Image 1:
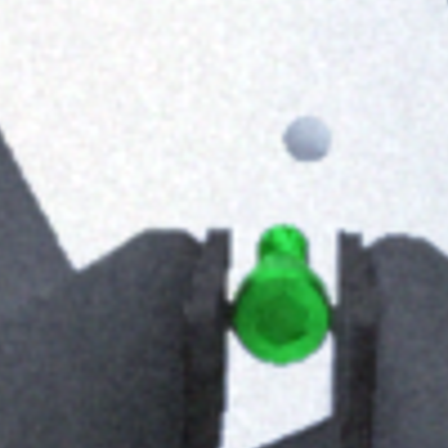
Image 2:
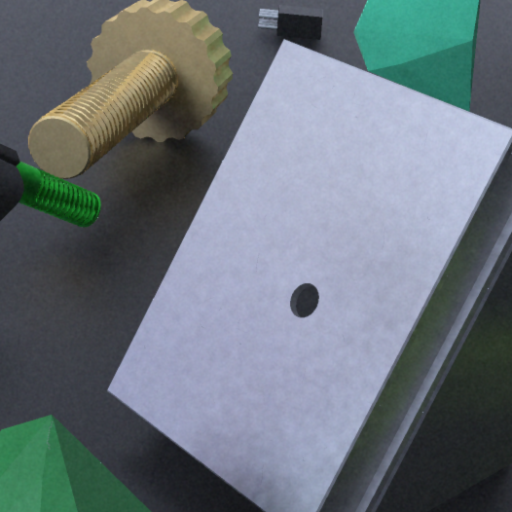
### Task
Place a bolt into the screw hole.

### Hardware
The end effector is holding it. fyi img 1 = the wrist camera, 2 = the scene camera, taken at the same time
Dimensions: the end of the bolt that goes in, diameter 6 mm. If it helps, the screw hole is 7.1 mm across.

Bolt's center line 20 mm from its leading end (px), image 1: (282, 303)
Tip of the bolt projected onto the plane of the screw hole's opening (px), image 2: (292, 294)
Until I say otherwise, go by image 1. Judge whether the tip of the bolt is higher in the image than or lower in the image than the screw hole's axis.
Lower
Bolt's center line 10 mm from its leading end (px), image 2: (39, 190)
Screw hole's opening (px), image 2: (304, 300)
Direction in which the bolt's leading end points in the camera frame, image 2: [0.54, 0.22, 0.81]
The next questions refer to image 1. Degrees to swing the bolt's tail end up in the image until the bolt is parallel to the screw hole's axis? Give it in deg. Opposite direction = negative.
0.0
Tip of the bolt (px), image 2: (88, 210)
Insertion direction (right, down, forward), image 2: [0.54, 0.22, 0.81]
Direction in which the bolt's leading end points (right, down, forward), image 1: [-0.01, -0.27, 0.96]
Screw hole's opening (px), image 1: (307, 139)
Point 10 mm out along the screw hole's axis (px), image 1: (308, 153)
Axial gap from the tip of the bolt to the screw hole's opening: 54.3 mm
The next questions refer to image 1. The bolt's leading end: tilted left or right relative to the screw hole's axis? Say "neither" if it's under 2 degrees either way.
neither
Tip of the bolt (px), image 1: (283, 248)
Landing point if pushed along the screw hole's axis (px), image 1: (286, 150)
